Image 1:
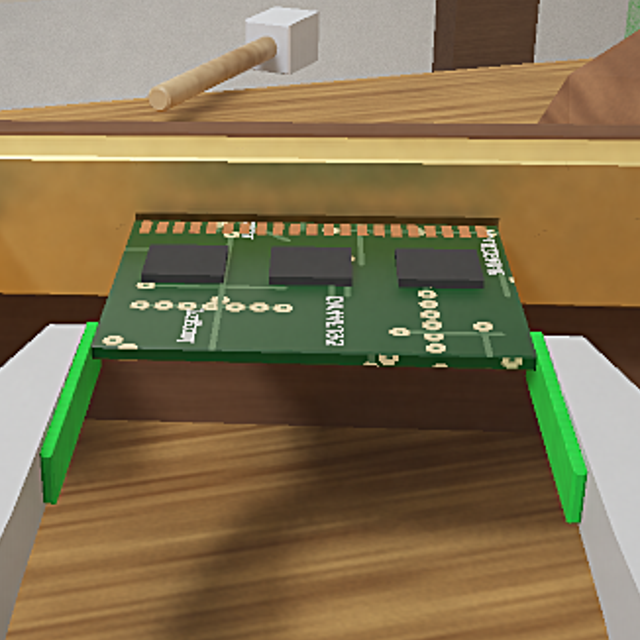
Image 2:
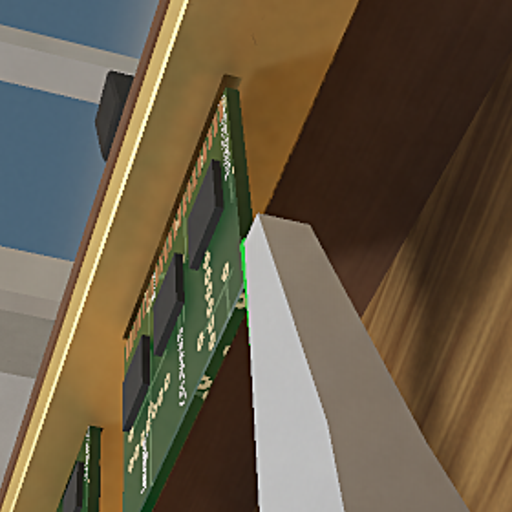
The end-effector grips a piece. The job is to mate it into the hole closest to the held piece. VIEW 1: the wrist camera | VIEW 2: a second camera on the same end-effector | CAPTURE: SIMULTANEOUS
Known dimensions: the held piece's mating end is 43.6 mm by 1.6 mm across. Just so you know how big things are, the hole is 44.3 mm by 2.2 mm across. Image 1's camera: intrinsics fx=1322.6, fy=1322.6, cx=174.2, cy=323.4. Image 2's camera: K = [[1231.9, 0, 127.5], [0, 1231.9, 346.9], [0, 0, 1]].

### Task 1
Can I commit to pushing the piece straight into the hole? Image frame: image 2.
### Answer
Yes. It's lined up and straight, so push it straight in.
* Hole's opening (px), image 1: (314, 223)
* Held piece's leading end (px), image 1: (313, 228)
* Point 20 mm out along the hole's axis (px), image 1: (313, 291)
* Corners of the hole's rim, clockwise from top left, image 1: (135, 212), (499, 217), (497, 235), (136, 229)
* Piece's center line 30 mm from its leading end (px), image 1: (310, 339)
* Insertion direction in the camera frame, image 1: [0.10, -0.44, 0.89]
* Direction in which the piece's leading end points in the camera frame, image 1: [0.10, -0.44, 0.89]
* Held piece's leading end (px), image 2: (176, 230)
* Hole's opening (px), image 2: (176, 220)
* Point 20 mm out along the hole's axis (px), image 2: (180, 327)
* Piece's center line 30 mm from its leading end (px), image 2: (182, 402)
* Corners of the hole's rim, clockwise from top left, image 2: (223, 73), (242, 78), (137, 341), (122, 338)
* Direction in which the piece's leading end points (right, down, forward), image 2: [0.00, -0.70, 0.72]
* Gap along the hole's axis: 0.0018 m
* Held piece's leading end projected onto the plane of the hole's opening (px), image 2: (175, 221)
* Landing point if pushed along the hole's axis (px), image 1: (313, 223)
